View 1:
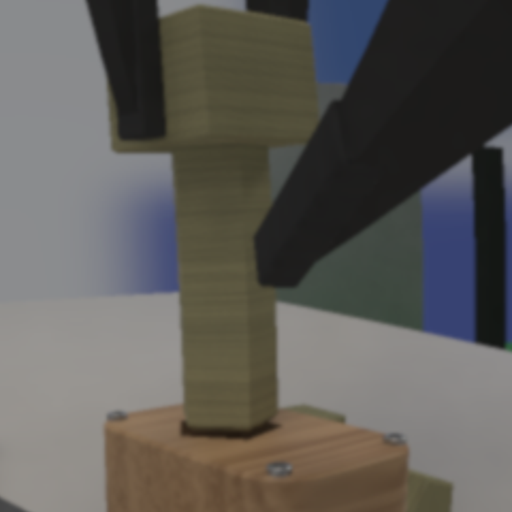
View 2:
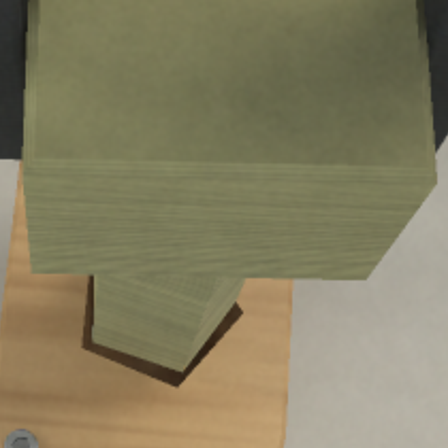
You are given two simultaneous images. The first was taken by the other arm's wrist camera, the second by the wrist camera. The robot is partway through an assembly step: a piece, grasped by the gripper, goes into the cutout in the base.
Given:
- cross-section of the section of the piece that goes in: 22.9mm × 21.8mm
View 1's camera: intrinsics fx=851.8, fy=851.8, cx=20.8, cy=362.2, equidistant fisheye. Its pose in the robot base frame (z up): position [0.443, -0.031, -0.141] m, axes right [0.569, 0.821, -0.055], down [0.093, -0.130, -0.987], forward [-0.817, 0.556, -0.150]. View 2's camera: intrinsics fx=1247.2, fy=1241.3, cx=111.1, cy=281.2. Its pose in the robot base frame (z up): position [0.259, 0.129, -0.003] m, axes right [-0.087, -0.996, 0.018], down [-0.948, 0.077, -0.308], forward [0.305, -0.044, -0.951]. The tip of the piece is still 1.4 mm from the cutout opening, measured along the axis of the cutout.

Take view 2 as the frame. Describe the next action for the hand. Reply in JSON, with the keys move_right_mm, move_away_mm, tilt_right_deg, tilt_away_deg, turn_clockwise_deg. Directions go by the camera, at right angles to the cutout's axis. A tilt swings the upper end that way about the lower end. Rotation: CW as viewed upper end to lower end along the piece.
{"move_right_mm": 0.0, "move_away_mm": -0.2, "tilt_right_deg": -1, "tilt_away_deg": 0, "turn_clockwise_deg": 4}

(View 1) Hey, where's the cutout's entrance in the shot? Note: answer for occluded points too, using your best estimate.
(226, 427)

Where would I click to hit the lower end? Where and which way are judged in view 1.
(227, 421)

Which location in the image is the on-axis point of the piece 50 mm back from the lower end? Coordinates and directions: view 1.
(219, 202)

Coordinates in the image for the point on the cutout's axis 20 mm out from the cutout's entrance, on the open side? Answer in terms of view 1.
(225, 341)

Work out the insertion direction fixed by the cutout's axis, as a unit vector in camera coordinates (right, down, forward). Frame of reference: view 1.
[0.05, 0.99, 0.15]

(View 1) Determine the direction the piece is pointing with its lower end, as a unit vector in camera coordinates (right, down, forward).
[0.07, 0.99, 0.16]

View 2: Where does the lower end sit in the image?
(157, 301)

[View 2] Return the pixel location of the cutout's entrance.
(156, 305)

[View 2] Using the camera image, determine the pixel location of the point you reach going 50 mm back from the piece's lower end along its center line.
(186, 174)

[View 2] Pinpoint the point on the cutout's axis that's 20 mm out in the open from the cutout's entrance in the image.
(164, 263)

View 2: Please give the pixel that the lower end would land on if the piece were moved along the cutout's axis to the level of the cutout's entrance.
(156, 303)

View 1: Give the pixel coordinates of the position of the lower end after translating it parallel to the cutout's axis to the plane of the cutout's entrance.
(227, 427)
